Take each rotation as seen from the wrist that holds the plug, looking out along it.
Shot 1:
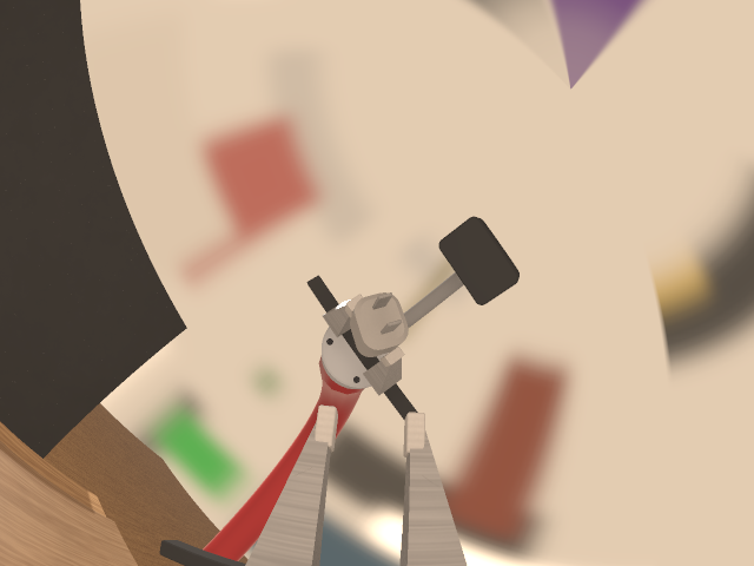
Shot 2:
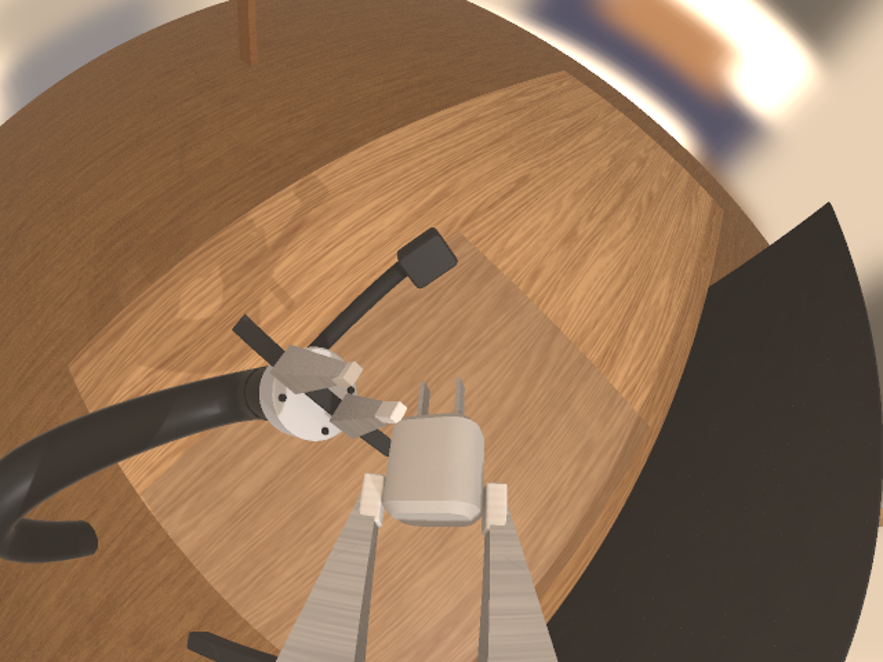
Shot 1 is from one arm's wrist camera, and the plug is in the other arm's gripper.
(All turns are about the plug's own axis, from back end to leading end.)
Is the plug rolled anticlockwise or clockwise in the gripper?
anticlockwise

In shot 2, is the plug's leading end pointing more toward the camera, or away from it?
away
